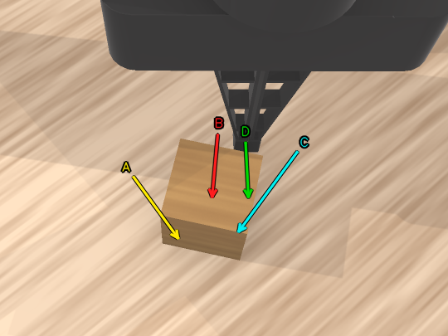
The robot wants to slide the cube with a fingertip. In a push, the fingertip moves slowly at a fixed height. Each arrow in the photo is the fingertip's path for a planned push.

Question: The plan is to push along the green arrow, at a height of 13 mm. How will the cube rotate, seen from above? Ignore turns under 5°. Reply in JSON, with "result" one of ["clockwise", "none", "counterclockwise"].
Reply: {"result": "clockwise"}

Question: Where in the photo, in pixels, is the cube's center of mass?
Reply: [210, 201]

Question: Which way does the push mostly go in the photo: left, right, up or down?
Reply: down

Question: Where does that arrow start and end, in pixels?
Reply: From [245, 142] to [248, 196]
